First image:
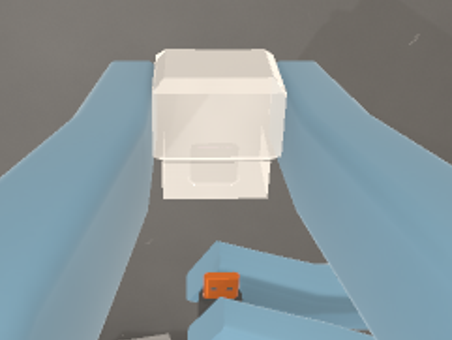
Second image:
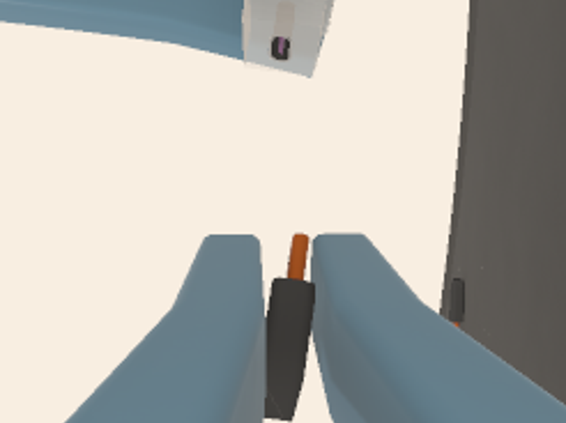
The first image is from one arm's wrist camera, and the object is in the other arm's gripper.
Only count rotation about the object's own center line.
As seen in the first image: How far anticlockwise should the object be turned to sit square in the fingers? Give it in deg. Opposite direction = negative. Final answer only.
0
